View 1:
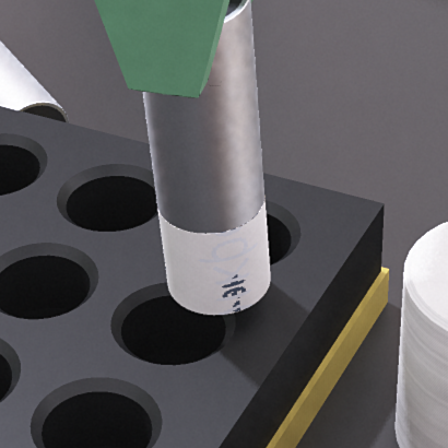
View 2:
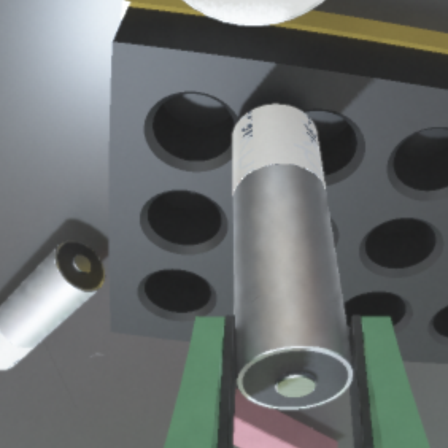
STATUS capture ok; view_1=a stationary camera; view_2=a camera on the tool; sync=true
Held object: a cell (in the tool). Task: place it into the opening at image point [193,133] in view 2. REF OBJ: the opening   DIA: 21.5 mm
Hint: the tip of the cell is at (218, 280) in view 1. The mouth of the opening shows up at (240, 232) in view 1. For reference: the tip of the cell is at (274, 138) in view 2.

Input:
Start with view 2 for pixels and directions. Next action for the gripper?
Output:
Swing the cell's back end 3° to the left, pivoting on its tip. Move the cell 21 mm to the left and 4 mm away from the viewer. Then guide it straight in.
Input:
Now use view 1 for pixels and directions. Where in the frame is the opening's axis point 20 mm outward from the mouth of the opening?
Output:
(238, 158)
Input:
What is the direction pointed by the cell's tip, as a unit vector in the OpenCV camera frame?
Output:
[0.20, 0.75, 0.64]
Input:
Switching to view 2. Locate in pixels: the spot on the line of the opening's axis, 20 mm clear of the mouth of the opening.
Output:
(184, 184)
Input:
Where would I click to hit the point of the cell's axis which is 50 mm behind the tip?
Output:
(287, 295)
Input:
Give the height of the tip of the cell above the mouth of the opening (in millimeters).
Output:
4 mm
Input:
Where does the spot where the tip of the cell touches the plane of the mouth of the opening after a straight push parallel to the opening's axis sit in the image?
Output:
(274, 128)
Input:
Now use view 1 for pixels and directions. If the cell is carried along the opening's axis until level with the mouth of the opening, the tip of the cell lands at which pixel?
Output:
(219, 294)
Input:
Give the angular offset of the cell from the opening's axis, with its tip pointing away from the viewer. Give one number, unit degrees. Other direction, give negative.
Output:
3
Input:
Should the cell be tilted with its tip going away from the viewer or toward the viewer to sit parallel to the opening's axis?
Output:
Toward
